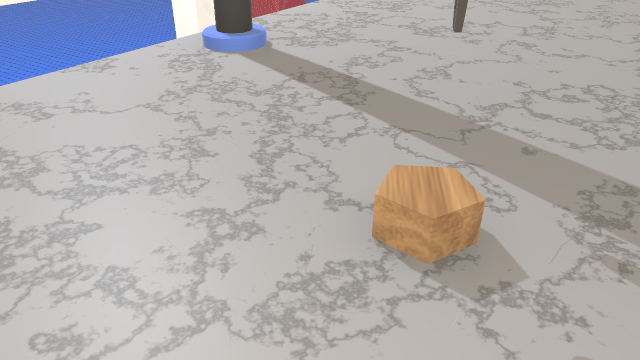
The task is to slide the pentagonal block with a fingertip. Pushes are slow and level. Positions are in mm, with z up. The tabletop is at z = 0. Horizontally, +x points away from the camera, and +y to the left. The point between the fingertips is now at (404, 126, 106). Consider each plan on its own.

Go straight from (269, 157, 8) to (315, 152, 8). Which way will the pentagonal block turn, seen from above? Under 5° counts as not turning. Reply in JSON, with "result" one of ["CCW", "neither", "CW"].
{"result": "neither"}

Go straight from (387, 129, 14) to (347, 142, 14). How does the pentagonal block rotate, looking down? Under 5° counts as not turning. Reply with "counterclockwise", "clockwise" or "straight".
straight

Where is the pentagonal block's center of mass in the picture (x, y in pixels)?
(425, 209)

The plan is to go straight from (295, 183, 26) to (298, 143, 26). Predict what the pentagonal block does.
It slides, and turns counterclockwise by about 25° (seen from above).

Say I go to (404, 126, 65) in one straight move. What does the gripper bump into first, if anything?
Nothing

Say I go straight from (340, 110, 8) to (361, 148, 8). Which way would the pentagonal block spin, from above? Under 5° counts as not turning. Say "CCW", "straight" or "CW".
CCW

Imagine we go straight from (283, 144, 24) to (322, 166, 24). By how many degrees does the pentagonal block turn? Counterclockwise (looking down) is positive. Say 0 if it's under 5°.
-37

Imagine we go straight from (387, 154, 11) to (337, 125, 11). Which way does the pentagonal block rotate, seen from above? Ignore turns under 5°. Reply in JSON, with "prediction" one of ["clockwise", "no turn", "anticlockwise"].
{"prediction": "clockwise"}

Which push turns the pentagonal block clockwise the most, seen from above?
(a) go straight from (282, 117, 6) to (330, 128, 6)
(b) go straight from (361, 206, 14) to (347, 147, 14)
(b)

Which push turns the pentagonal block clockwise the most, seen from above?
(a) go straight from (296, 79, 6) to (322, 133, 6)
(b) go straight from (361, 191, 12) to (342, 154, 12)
(b)
